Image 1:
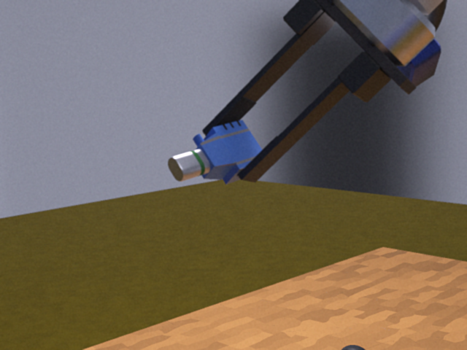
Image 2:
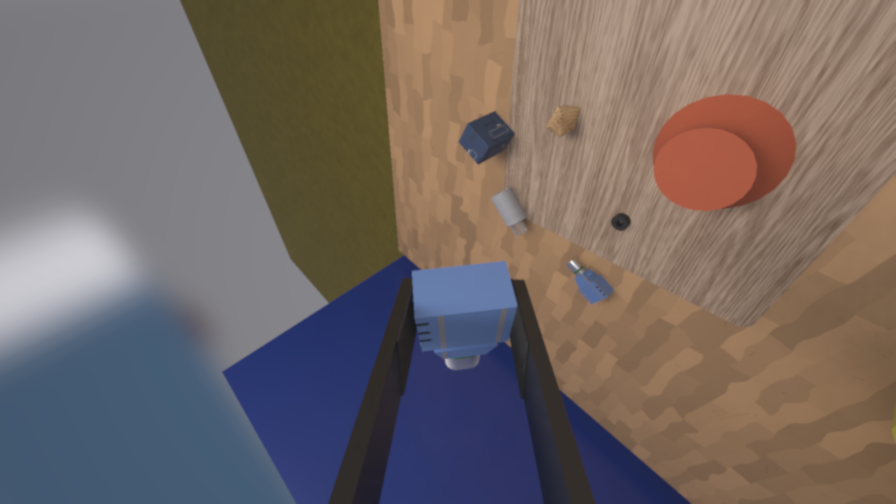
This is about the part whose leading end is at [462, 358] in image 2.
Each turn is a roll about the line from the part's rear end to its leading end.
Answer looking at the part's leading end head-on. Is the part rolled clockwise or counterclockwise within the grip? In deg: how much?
Clockwise, 8.2 deg
